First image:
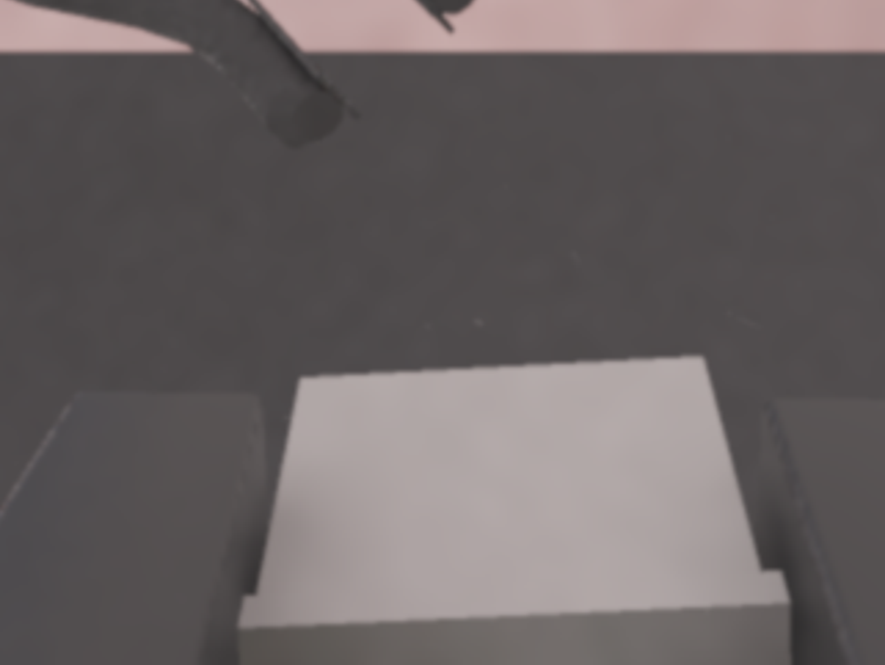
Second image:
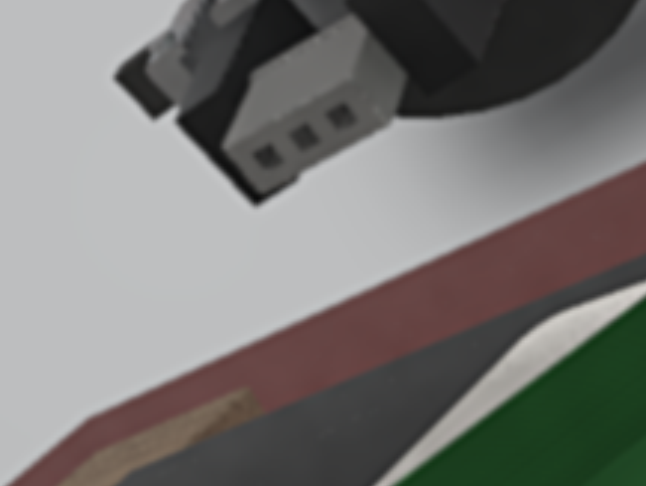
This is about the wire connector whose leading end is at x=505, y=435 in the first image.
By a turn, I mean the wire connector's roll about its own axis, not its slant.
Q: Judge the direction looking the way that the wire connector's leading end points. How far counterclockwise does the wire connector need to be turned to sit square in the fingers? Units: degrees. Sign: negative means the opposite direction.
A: -4
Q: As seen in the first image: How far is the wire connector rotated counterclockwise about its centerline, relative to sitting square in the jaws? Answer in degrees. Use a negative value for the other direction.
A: 4
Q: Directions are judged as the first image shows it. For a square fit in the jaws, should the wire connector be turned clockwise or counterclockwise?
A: clockwise
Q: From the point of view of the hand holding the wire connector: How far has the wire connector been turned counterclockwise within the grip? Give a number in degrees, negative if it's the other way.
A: 4
